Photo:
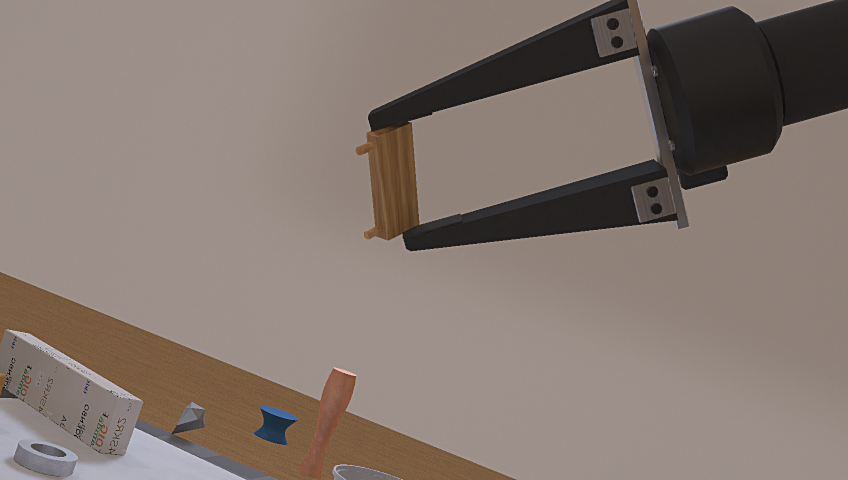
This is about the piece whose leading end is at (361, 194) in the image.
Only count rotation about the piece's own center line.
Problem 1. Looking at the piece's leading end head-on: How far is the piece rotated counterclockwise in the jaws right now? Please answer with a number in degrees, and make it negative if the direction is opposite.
-16

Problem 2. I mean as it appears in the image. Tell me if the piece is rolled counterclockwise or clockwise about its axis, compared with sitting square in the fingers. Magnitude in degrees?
Clockwise, 16 deg

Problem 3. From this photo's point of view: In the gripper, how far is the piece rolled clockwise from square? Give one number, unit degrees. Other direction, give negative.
16

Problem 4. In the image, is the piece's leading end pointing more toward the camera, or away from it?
Toward
